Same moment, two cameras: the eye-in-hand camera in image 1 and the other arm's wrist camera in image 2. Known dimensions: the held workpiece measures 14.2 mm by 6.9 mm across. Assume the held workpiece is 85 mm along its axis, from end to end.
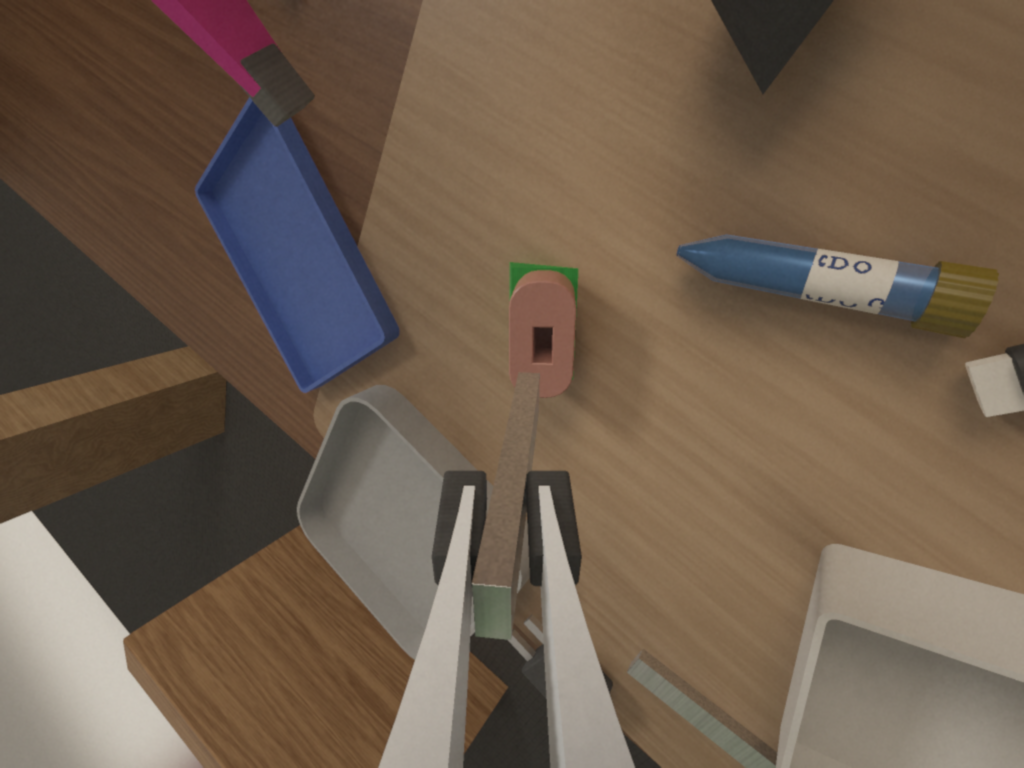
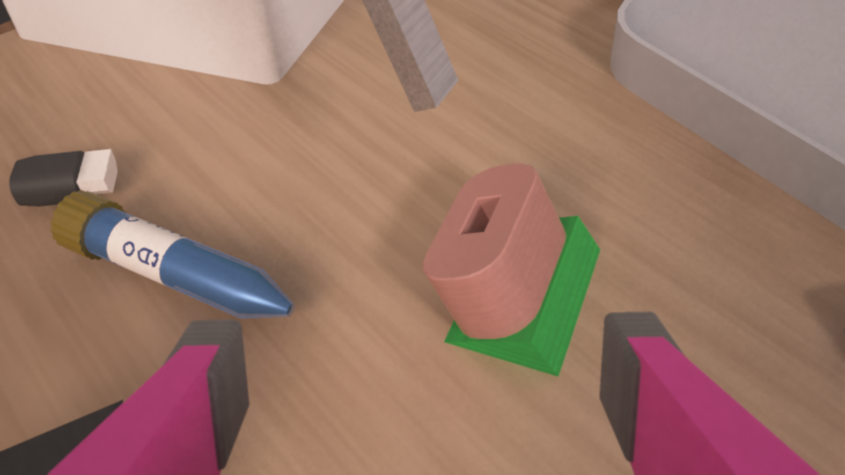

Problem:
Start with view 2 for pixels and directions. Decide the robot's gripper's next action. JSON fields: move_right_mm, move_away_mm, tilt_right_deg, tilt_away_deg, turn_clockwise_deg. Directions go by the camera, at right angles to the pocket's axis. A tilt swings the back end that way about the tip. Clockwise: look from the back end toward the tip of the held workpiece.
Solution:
{"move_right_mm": -4.9, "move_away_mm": -1.3, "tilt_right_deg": -4, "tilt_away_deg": -4, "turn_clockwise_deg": 0}
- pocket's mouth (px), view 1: (542, 345)
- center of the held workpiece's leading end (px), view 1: (528, 391)
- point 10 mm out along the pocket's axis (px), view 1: (541, 354)
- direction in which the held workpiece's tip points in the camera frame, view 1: [0.12, -0.46, 0.88]
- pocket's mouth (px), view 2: (480, 214)
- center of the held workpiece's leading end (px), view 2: (436, 96)
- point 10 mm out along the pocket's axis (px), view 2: (465, 187)
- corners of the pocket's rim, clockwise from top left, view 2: (477, 198), (500, 195), (483, 231), (459, 233)
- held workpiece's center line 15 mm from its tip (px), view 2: (413, 43)
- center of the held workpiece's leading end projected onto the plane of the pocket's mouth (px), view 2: (494, 203)
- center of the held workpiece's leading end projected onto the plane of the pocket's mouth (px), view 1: (534, 355)
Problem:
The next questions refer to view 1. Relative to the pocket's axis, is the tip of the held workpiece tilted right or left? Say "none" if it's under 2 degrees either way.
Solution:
none
